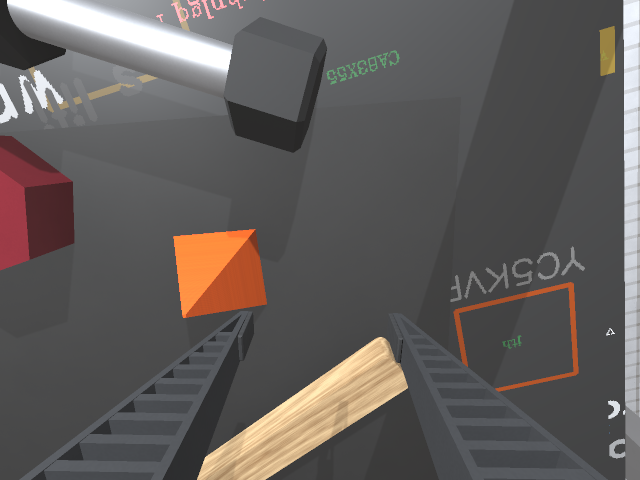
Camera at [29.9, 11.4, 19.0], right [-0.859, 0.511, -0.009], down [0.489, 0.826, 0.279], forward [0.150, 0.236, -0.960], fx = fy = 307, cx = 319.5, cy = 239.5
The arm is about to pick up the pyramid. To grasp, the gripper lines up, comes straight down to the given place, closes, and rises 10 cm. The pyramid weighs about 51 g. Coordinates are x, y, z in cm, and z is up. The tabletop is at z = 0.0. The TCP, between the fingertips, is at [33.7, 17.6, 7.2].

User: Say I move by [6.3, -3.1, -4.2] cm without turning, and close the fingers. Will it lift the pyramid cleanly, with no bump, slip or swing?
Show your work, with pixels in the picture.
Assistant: Open fingertips: [148, 290] and [249, 291]
Their height above the table: 3.0 cm
Way in: clear.
The fingers overlap it by 2.8 cm from their tips.
Width at the pads: 2.7 cm
Once gripped, the pads press on it about 25° from head-on.
Weight: about 51 g
Center of mass: [214, 280], 0.0 cm horizontally from the middle of where it's gripped
The pads can hold that.
Answer: Yes.
